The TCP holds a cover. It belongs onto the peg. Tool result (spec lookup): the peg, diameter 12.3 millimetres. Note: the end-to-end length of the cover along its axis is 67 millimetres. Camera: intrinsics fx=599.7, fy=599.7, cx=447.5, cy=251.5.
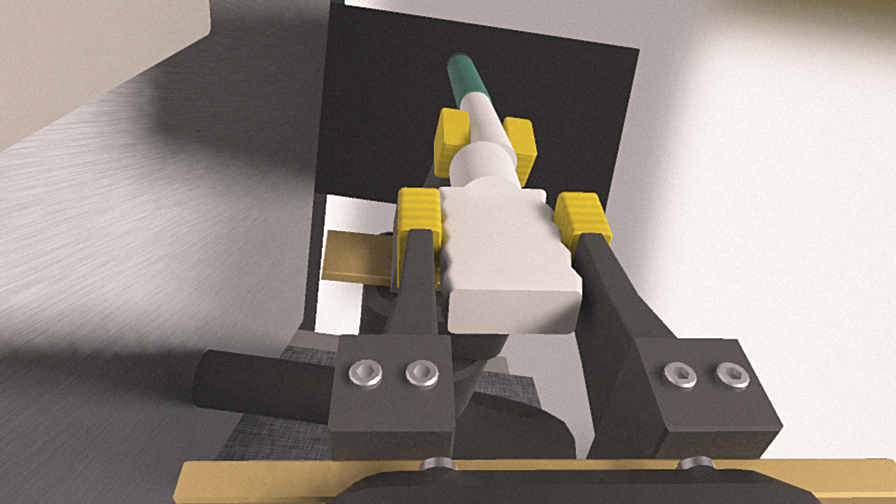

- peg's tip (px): (496, 162)
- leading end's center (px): (481, 171)
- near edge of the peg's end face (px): (490, 143)
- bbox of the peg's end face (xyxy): [475, 142, 517, 182]
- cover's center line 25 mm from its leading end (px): (490, 211)
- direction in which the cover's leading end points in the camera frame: [-0.05, -0.53, 0.85]
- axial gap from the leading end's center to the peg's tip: 3.1 mm
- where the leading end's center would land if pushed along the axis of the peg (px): (480, 167)
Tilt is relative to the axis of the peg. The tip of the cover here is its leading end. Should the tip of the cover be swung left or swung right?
It should be swung left.
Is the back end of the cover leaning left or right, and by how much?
Left, 1.7°
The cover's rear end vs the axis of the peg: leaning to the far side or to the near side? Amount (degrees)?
4.5° to the far side
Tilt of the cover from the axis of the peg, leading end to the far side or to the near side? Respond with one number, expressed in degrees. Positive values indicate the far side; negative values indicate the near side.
-4.5
